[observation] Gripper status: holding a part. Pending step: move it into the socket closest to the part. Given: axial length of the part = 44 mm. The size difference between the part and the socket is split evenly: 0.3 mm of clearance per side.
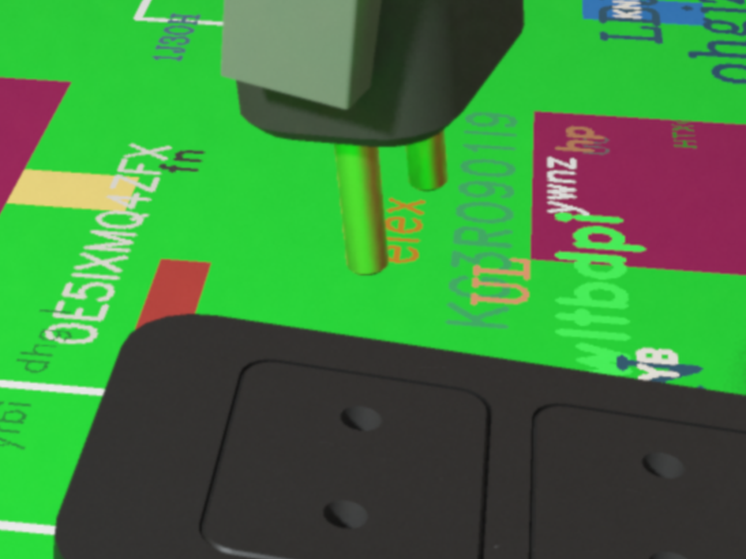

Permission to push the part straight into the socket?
Not yet. Tilt the part's back end 12 degrees to the right, pivoting on its tip. Turn it 16 degrees anticlockwise, as seen from its back end. Move the part 1.3 mm to the left and 0.5 mm toward the viewer. Then push it straight in.

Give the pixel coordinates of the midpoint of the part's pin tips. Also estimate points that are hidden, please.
[399, 224]

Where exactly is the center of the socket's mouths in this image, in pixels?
[353, 464]

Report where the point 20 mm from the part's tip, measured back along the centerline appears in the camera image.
[384, 54]

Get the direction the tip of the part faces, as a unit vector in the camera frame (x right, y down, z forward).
[0.12, 0.87, 0.47]

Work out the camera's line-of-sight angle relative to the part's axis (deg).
62 degrees

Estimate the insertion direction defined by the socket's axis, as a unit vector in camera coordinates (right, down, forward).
[-0.08, 0.86, 0.50]

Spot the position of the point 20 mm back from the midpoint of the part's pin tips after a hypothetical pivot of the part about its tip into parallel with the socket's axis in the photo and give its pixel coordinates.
[424, 55]

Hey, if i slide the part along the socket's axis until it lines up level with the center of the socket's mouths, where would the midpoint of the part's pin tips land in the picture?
[364, 463]
